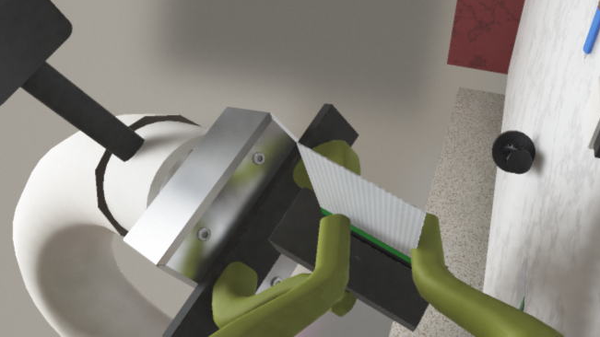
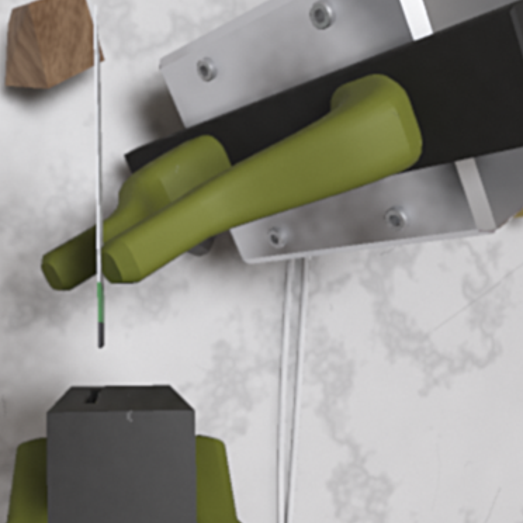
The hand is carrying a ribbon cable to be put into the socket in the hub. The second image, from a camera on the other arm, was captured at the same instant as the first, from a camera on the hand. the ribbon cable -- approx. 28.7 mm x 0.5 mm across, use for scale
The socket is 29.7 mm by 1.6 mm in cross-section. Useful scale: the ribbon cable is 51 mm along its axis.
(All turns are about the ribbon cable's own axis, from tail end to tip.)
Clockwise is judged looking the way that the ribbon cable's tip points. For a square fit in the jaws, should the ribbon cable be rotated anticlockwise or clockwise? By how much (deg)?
31 degrees anticlockwise
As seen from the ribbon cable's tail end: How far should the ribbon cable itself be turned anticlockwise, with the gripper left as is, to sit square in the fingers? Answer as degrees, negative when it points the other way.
+31
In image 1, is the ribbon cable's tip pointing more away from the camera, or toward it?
Away
